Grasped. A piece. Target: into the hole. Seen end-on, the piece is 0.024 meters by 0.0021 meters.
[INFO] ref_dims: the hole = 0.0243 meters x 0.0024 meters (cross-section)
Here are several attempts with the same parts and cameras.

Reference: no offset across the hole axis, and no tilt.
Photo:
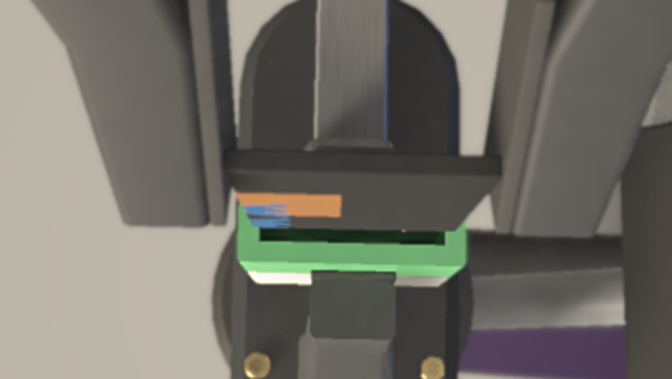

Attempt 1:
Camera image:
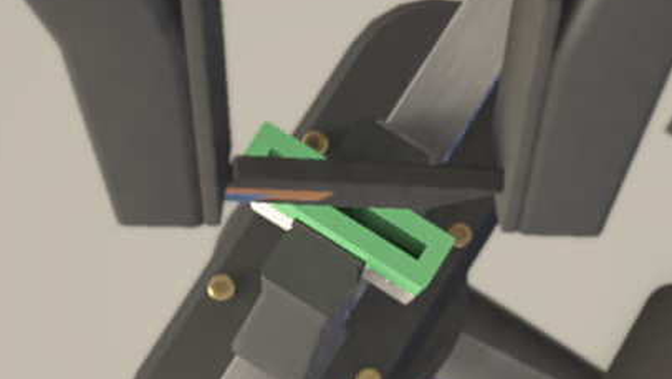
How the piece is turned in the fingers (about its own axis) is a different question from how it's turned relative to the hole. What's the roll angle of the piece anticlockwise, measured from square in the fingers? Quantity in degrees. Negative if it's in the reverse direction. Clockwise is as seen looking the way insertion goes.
0
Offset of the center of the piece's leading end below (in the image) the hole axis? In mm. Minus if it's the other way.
1.3
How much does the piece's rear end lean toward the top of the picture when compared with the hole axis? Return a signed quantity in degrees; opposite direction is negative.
-6
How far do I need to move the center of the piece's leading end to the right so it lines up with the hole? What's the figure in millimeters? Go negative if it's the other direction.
2.8
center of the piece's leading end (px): [322, 197]

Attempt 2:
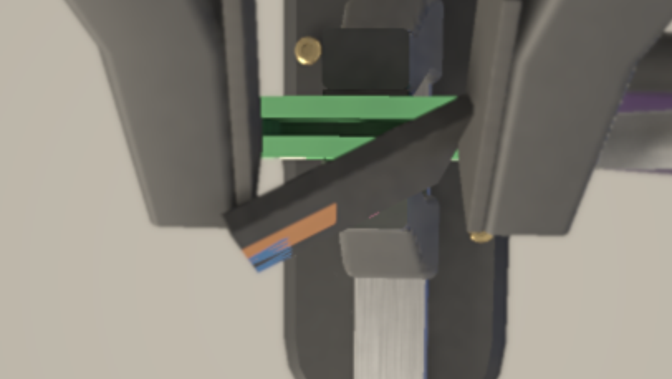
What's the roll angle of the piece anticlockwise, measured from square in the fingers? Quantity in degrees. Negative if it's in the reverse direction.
28
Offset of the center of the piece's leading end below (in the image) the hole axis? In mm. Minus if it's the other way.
11.3
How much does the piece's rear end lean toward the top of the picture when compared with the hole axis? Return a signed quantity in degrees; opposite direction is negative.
12
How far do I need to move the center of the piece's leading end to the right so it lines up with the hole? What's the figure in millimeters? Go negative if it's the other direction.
0.1
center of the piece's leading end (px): [344, 220]

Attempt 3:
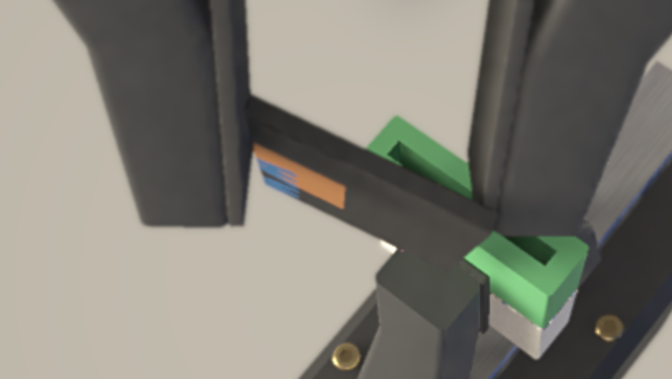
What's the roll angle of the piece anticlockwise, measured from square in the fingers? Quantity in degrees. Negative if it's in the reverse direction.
-25
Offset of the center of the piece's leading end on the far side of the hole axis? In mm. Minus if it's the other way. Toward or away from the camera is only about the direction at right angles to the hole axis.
-1.3
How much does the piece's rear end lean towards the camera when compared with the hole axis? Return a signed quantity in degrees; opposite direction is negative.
15
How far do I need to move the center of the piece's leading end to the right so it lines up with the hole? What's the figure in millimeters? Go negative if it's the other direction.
13.4
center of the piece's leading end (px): [359, 220]

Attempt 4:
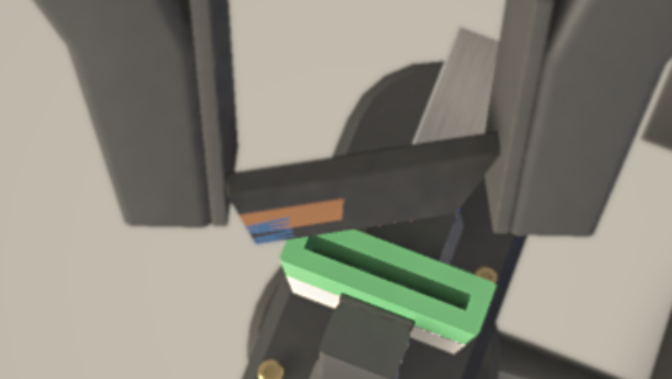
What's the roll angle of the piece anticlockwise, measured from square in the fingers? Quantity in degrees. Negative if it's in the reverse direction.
10
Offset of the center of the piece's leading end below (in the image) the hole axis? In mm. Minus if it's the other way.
-2.5
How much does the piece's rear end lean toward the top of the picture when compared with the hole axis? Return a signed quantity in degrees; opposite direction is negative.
-4
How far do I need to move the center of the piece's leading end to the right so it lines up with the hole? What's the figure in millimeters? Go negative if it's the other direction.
4.6
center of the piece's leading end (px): [354, 220]

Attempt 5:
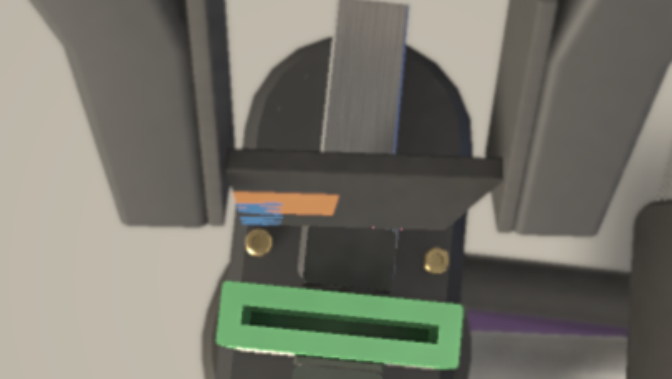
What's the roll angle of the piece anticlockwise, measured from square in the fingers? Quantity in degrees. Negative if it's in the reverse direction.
0
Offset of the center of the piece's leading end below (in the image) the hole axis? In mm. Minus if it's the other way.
-12.4
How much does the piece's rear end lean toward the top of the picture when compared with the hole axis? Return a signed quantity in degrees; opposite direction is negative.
0
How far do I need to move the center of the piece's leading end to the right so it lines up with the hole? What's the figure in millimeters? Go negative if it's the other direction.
-0.4
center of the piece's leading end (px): [344, 218]

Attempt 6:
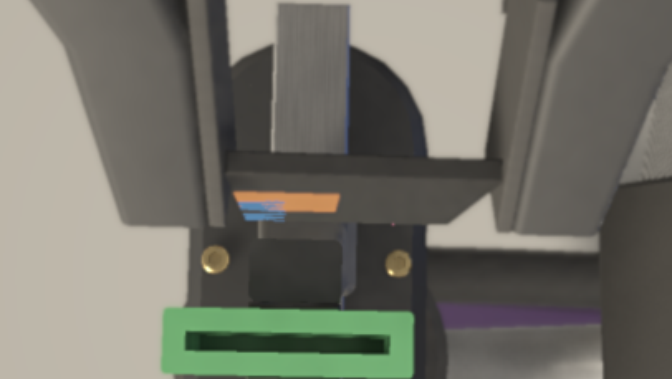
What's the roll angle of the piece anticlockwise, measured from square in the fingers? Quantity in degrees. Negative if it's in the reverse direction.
0
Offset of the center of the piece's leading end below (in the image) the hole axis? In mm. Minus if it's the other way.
-15.3
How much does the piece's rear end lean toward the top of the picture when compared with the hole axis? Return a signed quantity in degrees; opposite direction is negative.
-2
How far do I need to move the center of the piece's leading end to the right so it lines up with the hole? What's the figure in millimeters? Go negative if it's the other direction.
-7.0
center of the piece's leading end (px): [347, 214]

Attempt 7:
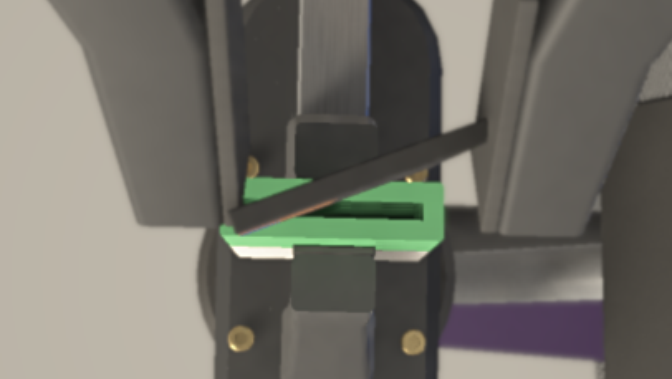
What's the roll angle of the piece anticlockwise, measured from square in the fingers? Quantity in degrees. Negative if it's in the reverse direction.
21
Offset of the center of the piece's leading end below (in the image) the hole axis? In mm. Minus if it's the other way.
0.1
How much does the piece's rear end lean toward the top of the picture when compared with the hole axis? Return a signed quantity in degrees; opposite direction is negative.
-6
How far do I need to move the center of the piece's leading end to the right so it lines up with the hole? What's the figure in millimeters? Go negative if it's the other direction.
0.1
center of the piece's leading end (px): [334, 193]
